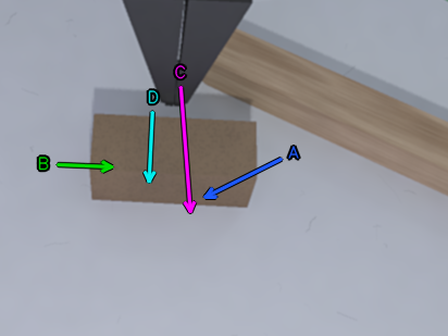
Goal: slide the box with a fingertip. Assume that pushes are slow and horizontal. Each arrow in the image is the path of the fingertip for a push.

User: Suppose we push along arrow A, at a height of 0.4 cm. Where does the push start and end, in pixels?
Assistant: From [280, 159] to [205, 196]

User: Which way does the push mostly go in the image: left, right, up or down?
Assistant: left

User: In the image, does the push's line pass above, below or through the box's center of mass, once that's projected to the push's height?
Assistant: Below it

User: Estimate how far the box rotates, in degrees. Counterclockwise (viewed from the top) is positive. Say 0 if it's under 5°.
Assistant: -12
